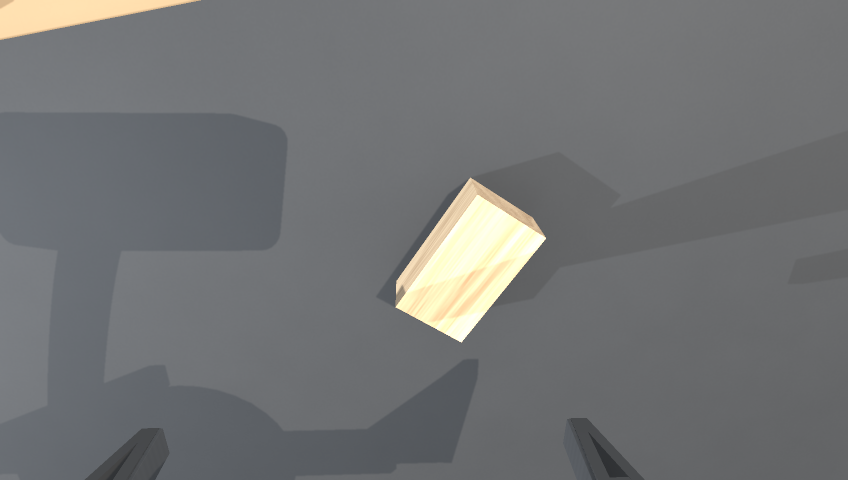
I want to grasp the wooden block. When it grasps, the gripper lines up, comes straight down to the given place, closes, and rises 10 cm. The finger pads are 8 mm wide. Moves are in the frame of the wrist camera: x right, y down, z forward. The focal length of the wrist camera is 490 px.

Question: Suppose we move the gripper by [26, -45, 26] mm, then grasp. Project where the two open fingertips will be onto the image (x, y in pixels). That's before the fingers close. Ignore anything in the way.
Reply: [297, 254] and [624, 250]

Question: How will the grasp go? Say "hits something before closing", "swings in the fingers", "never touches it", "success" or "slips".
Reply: success
